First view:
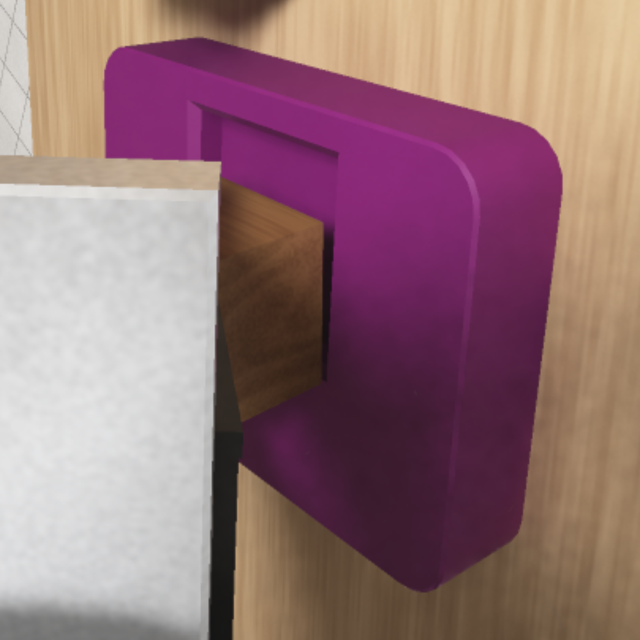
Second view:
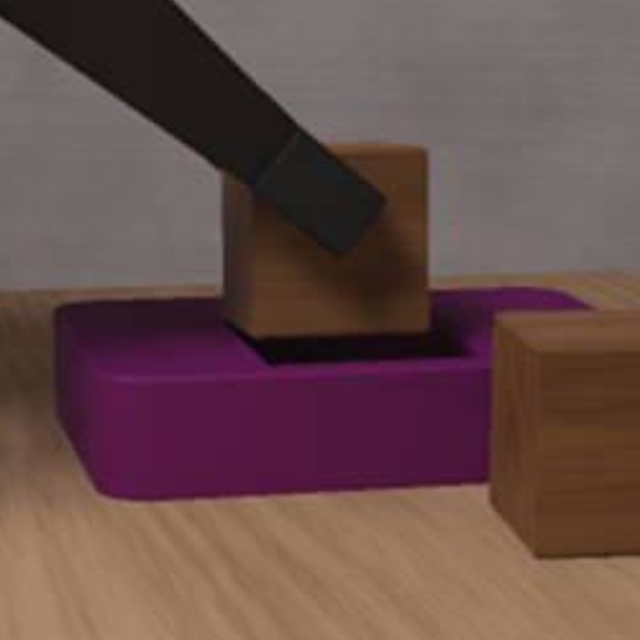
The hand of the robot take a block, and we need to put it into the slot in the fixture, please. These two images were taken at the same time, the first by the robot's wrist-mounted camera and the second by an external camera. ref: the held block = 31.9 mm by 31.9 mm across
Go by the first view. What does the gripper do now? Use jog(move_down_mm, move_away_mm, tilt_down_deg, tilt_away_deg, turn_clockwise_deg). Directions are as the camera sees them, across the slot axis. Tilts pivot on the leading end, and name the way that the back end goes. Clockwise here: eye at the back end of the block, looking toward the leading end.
jog(-7.8, 2.4, -3, -2, -1)

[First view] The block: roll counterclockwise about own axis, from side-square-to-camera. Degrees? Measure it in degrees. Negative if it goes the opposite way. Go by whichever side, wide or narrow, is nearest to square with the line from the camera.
-33
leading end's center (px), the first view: (268, 272)
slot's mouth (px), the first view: (253, 233)
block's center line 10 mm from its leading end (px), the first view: (226, 289)
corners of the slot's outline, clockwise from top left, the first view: (193, 111), (330, 160), (319, 368), (192, 293)
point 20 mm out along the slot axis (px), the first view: (167, 257)
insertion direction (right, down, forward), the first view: [0.78, -0.18, 0.60]
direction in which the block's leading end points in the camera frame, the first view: [0.78, -0.23, 0.57]
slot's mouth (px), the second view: (361, 338)
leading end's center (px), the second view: (323, 328)
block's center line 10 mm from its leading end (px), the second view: (322, 274)
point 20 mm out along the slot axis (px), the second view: (362, 229)
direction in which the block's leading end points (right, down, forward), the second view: [0.01, 0.98, 0.18]
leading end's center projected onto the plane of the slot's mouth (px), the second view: (323, 334)
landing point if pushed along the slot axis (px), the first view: (272, 271)

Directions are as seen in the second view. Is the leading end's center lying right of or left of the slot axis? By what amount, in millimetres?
7 mm left
